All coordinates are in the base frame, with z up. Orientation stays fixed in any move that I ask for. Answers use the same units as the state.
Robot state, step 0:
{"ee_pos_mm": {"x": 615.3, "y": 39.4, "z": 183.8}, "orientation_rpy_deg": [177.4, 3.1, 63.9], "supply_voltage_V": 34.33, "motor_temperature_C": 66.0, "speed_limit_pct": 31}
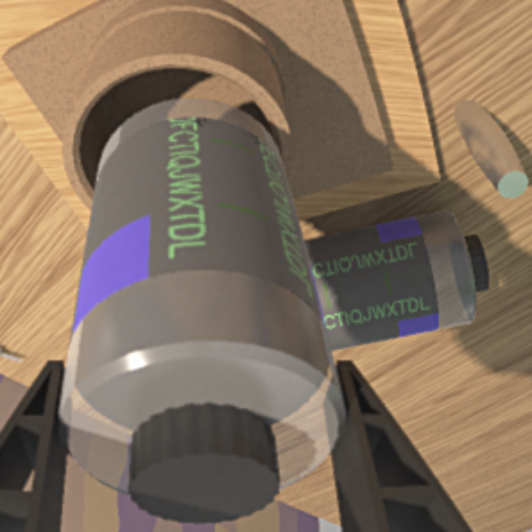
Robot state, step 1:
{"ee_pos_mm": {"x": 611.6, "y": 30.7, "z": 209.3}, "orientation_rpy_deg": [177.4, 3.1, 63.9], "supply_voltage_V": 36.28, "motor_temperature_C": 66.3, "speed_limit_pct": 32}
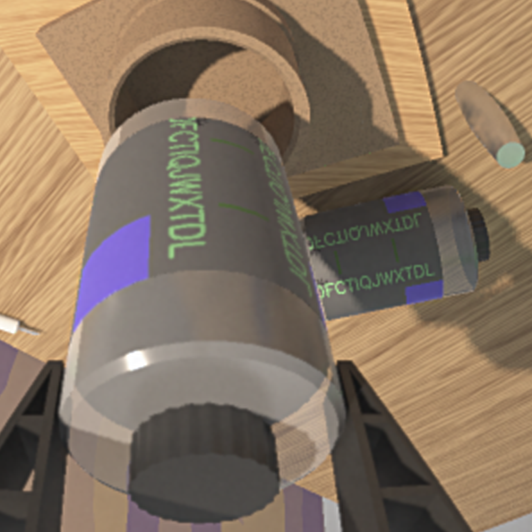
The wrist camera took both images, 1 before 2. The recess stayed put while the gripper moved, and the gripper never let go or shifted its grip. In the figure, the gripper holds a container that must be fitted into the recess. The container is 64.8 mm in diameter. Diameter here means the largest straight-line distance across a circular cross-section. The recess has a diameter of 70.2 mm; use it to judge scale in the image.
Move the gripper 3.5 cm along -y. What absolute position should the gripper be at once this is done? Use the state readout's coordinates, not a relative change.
{"x": 611.6, "y": -4.3, "z": 209.3}
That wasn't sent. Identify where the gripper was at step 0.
{"x": 615.3, "y": 39.4, "z": 183.8}
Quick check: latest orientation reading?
[177.4, 3.1, 63.9]
